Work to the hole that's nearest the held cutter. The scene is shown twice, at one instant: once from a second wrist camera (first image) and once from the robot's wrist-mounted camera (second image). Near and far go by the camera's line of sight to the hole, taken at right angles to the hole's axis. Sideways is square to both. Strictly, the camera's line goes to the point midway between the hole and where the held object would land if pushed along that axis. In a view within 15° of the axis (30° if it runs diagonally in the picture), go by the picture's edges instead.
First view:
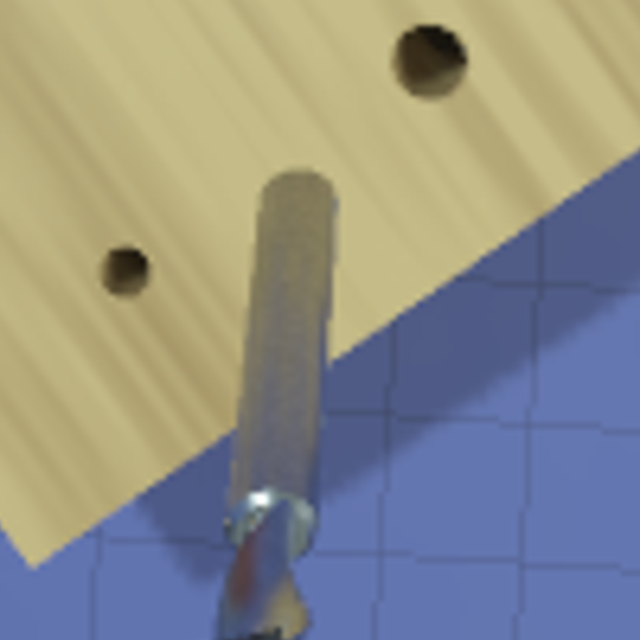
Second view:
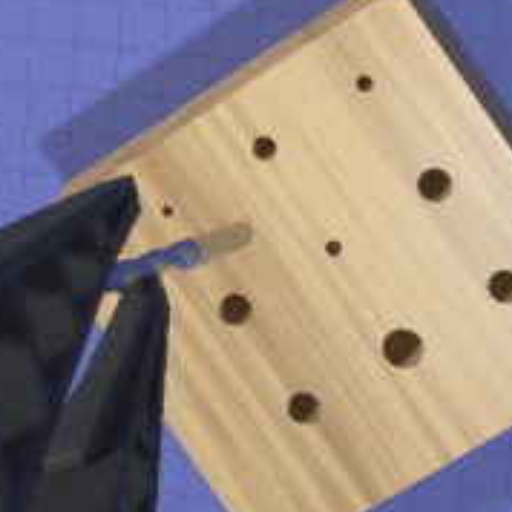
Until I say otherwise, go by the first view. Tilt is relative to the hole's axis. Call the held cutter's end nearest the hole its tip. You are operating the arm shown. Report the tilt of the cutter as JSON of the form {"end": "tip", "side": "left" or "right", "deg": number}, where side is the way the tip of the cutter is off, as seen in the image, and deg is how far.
{"end": "tip", "side": "left", "deg": 5.9}

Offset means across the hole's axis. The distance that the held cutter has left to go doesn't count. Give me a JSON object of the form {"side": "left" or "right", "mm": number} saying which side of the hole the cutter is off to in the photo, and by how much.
{"side": "left", "mm": 2.6}

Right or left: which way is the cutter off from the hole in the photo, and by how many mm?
Left, 2.6 mm

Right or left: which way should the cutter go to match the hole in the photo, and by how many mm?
Right, 2.6 mm

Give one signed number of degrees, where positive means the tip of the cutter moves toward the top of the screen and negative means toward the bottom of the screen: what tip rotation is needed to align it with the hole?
-18.9
